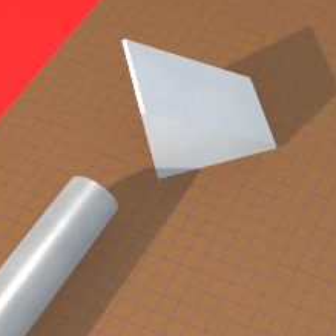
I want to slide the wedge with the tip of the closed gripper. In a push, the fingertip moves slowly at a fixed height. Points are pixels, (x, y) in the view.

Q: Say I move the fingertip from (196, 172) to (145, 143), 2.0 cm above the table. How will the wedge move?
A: It slides, and turns clockwise by about 30° (seen from above).
